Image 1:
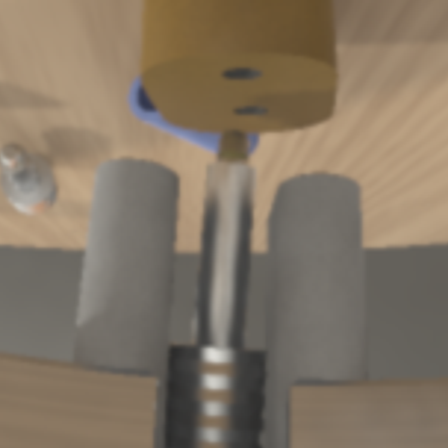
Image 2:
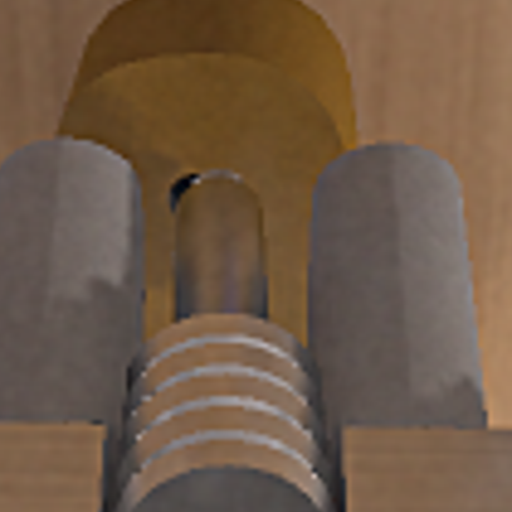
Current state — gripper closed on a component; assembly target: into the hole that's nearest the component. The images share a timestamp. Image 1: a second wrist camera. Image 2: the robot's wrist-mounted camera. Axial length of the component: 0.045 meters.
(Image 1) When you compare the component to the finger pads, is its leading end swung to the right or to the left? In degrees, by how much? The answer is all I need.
Right, 1°
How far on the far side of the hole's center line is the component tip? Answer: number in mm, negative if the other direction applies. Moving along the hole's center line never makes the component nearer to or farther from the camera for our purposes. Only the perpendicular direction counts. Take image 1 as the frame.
3
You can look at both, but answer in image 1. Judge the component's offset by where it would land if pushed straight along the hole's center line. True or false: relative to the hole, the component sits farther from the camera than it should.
True
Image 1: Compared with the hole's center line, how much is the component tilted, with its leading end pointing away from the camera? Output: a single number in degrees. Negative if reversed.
-1
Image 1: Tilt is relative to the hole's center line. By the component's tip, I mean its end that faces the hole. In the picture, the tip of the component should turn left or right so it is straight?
left
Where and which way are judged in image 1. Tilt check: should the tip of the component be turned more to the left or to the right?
left
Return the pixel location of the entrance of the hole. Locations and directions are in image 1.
(250, 111)
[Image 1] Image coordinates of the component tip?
(234, 132)
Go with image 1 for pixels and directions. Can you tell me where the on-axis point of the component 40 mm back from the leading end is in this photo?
(212, 423)
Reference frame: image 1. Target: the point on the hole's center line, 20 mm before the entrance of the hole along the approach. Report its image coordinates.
(254, 257)
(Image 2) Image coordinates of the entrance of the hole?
(196, 199)
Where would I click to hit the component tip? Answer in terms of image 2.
(218, 184)
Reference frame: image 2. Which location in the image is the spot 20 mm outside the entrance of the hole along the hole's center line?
(170, 338)
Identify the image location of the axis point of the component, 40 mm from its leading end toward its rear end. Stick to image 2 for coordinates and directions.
(224, 494)
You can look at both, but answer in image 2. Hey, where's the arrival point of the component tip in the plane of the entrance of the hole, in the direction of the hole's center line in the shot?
(221, 170)
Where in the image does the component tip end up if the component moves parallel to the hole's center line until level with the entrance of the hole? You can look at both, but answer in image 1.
(234, 116)
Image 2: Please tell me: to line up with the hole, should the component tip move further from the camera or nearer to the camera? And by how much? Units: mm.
Further, 3 mm
